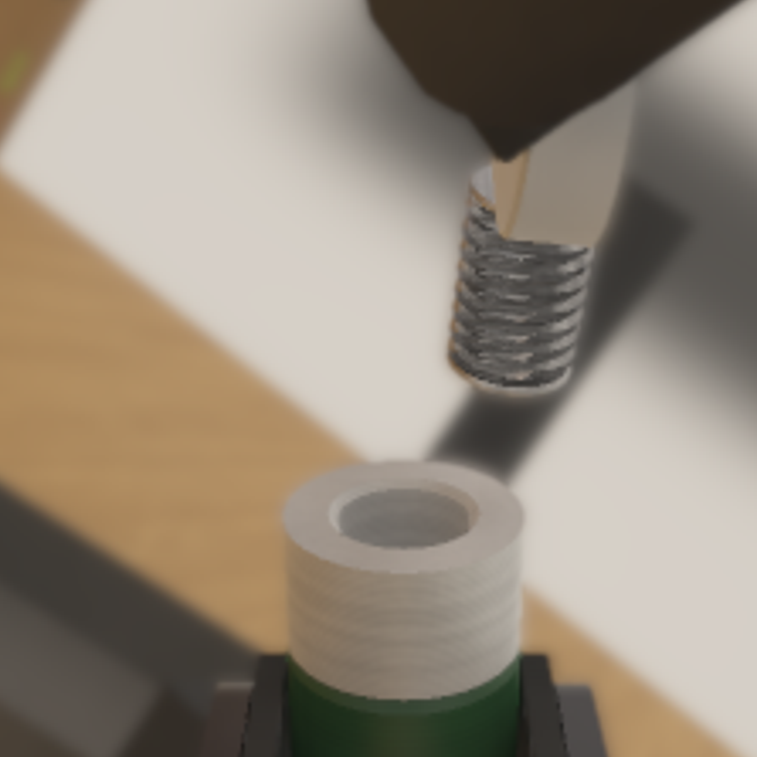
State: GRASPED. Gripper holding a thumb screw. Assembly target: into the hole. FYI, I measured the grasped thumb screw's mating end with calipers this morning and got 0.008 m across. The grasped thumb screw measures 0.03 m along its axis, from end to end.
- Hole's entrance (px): [403, 511]
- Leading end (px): [507, 365]
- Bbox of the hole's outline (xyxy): [336, 481, 470, 544]
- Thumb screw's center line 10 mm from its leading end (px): [531, 213]
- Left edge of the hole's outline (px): [336, 510]
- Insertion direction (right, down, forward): [0.00, 0.89, 0.45]
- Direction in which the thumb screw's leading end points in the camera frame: [-0.10, 0.83, 0.56]
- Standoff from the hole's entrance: 11 mm
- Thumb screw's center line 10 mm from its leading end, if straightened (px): [512, 205]
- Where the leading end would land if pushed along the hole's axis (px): [502, 524]
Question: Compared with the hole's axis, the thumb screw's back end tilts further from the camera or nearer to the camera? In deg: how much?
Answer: Nearer, 7°
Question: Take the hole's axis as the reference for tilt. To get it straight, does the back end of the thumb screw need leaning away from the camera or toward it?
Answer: Away from the camera
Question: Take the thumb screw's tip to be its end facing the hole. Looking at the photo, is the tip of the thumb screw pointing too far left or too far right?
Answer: It's pointing too far left.
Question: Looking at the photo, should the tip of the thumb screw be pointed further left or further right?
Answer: It should be pointed further right.
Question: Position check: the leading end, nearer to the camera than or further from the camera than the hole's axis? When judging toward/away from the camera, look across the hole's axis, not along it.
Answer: Nearer
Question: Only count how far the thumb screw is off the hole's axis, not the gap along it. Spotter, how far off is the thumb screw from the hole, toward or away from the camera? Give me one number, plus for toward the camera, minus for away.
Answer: +2 mm
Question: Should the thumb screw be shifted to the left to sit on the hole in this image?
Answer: Yes
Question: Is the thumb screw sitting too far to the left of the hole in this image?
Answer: No
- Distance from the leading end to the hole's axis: 7 mm
